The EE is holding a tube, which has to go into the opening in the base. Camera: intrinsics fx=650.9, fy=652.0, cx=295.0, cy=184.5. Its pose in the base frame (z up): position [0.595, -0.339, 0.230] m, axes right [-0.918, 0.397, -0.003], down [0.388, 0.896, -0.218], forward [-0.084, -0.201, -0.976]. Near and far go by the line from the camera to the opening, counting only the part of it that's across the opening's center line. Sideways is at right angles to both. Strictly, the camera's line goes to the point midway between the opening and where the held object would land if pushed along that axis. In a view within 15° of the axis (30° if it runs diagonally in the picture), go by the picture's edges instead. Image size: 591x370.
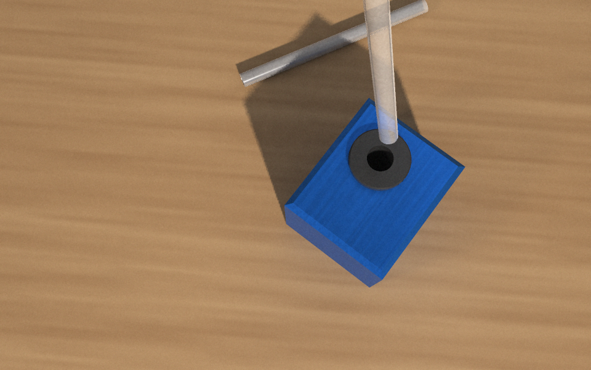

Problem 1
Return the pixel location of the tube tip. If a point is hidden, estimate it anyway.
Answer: (388, 135)

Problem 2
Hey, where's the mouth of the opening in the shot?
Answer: (380, 158)

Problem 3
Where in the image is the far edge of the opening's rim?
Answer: (385, 146)

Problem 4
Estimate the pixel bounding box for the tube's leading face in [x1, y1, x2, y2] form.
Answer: [379, 127, 398, 144]

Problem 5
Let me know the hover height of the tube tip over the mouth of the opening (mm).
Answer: 18.4 mm

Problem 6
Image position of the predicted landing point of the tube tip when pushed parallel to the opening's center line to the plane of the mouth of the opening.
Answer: (380, 153)

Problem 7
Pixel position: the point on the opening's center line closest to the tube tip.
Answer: (388, 141)

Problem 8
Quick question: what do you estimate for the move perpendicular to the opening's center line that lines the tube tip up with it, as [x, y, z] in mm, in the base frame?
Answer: [0.6, 1.4, 0.0]

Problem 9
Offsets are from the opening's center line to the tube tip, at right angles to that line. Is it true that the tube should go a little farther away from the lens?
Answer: No

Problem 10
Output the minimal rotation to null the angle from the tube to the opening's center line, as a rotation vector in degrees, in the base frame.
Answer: [-15, -4, 0]

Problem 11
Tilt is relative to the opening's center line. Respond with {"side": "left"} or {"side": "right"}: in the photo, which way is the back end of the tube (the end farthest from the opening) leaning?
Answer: {"side": "left"}

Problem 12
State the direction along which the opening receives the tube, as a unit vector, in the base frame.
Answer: [0.00, 0.00, -1.00]

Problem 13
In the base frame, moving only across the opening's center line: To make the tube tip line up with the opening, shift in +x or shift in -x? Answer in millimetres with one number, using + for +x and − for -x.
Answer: 0.6

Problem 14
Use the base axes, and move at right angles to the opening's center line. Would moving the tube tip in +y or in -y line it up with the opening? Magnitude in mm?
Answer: +y, 1.4 mm

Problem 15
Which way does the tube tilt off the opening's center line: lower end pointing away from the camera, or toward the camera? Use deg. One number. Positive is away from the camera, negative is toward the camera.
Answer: -7

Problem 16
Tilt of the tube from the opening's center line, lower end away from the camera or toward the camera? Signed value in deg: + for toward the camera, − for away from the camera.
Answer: 7
